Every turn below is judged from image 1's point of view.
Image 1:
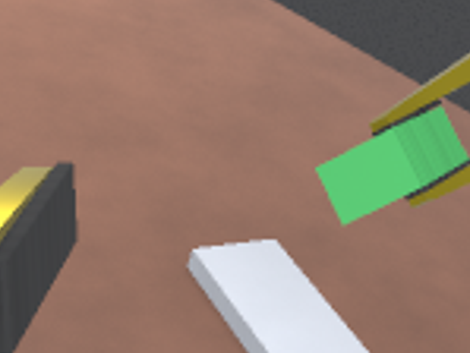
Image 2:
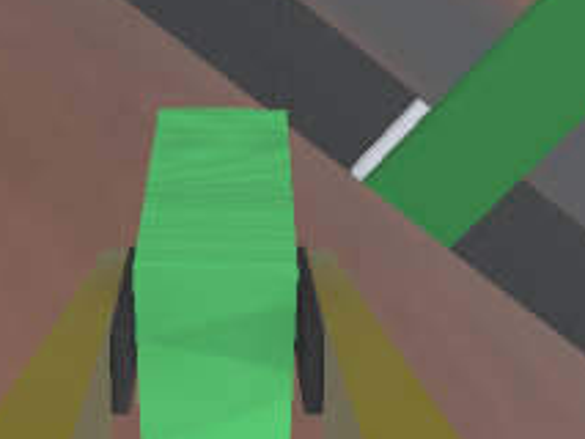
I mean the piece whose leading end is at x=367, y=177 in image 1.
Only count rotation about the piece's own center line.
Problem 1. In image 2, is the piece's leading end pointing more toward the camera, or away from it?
Away
